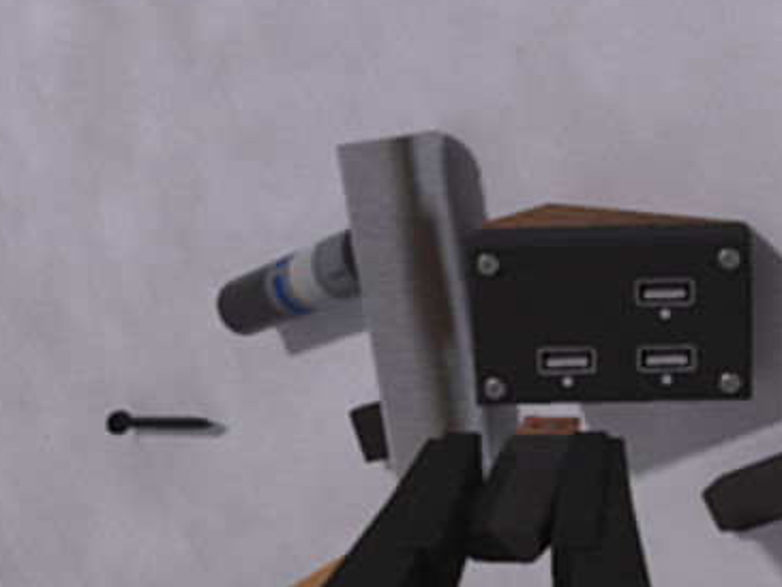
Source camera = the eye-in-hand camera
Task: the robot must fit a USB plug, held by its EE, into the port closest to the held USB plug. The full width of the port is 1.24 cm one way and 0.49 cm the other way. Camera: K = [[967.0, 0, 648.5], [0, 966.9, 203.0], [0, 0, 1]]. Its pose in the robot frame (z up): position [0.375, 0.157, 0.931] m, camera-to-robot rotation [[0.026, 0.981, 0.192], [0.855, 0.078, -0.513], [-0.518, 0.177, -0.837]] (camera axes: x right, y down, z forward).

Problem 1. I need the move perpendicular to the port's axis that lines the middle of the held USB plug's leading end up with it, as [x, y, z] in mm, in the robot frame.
[-3.3, 0.3, -0.2]
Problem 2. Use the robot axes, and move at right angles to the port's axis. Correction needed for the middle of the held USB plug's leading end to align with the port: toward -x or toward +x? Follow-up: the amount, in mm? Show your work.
Move to the right ≈ -0.5 mm, along [0.27, 0.83, -0.49]
Move away from the viewer ≈ -3.3 mm, along [0.96, -0.23, 0.14]
x: -0.5 × 0.27 + -3.3 × 0.96 = -3.3 mm
Final answer: -x, 3.3 mm
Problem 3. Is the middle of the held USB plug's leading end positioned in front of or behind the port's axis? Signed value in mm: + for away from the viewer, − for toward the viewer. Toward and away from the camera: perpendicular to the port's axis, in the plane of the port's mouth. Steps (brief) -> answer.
Leading end at (552, 426), port at (566, 360)
Gap along the axis ≈ 30.6 mm
Pushed straight in, it lands at (565, 373)
Its miss has a component of 12.7 px away from the viewer
Scale that way ≈ 3.9 px/mm
Offset = 12.7 / 3.9 = 3.3 mm
Final answer: 3.3
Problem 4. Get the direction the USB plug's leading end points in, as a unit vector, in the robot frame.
[0.03, -0.46, -0.89]
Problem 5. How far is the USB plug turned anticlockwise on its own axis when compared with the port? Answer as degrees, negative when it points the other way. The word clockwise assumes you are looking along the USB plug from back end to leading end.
-1
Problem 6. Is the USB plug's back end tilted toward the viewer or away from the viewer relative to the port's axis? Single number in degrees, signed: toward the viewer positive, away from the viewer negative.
1
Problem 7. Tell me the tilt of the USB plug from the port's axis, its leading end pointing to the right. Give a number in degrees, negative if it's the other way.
4
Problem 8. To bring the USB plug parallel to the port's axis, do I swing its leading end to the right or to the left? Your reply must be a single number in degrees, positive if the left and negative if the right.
4
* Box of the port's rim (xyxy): [540, 350, 592, 370]
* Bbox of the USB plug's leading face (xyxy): [524, 415, 580, 436]
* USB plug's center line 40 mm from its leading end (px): (515, 517)
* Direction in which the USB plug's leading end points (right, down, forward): [0.06, -0.17, 0.98]
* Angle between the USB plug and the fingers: 6°
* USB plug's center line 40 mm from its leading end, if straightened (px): (528, 523)
